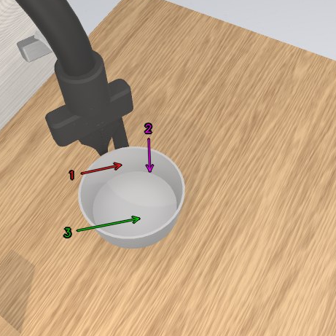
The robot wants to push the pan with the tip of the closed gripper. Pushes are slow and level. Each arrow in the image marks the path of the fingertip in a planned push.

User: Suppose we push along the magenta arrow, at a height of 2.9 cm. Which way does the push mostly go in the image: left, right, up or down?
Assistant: down

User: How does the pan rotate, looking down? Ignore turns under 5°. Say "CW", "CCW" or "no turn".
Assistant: CW
